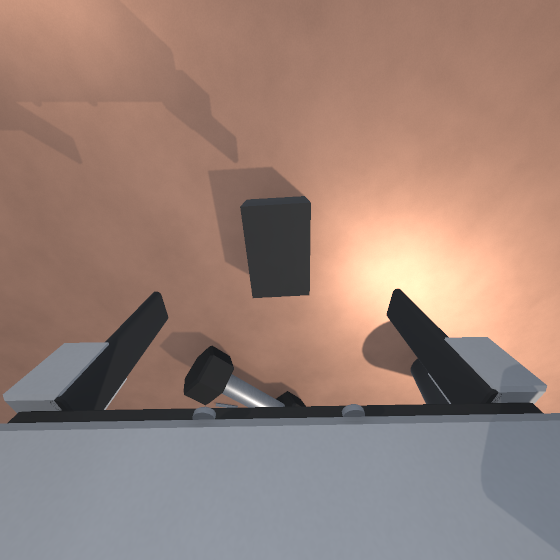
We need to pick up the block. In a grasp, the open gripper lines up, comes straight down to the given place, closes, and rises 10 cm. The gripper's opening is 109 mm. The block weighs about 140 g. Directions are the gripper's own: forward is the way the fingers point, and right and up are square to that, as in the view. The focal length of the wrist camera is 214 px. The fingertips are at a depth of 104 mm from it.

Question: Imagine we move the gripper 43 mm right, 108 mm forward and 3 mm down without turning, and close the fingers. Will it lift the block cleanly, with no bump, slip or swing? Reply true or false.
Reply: false

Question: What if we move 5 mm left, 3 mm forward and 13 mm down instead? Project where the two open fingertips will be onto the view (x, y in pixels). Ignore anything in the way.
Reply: (164, 323) and (370, 320)

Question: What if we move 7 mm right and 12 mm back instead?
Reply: (168, 320) and (417, 317)
